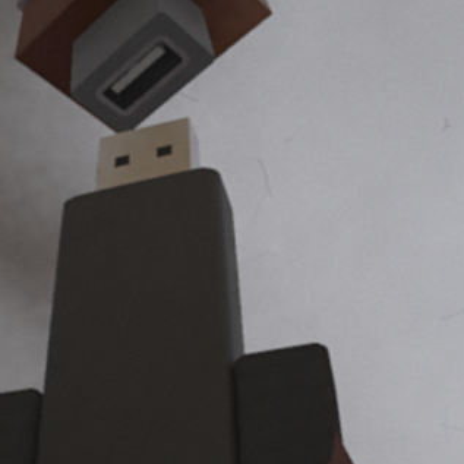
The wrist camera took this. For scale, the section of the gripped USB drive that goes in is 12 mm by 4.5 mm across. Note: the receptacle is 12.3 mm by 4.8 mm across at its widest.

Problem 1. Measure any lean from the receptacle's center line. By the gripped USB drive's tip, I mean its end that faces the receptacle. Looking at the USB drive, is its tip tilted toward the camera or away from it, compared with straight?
toward
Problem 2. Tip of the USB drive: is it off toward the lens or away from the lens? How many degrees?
Toward the lens, 5°
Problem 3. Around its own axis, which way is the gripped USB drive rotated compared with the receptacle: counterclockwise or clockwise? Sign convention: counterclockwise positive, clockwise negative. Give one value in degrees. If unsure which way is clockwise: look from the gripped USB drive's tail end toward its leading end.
-27
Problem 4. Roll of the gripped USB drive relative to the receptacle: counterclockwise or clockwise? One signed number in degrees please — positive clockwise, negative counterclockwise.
27
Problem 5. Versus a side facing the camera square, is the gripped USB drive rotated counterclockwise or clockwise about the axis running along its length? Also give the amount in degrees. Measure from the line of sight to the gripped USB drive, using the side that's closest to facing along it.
18° counterclockwise
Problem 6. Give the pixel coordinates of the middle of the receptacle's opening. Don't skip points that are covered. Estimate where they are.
[142, 76]
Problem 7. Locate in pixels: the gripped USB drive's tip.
[149, 138]
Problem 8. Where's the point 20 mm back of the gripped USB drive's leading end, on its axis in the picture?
[147, 258]
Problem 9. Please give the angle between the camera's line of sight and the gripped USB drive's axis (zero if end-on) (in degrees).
41
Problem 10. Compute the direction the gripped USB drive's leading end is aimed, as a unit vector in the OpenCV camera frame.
[0.02, -0.82, 0.57]
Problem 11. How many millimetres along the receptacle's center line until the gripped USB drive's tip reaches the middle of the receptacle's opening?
15.5 mm
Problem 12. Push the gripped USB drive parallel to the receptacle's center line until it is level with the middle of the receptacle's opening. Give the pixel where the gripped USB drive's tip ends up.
[142, 77]
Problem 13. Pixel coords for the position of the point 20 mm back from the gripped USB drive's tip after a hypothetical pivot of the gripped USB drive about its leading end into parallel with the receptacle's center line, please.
[159, 247]
